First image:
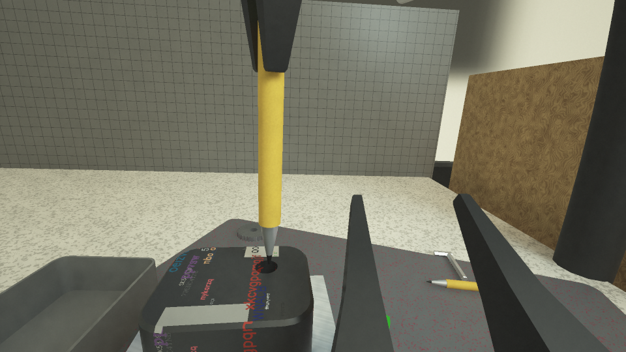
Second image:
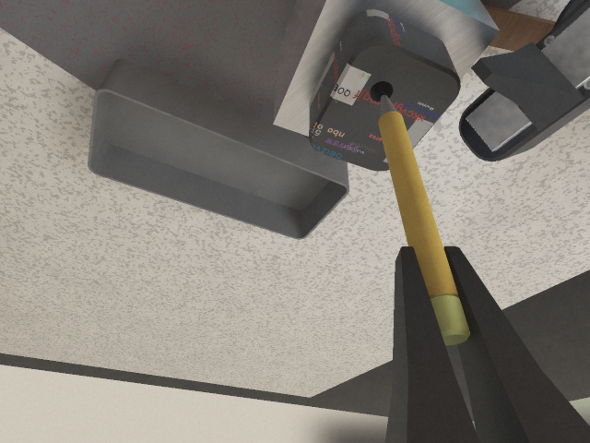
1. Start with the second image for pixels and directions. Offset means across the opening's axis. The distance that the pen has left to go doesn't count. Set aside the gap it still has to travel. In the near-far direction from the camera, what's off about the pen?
It's too near the camera.
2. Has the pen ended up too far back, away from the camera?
No
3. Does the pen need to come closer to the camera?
No.
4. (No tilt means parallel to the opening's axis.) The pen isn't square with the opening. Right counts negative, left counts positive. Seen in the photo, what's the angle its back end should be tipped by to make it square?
2°
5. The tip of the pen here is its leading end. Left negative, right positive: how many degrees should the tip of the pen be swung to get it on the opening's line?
2°
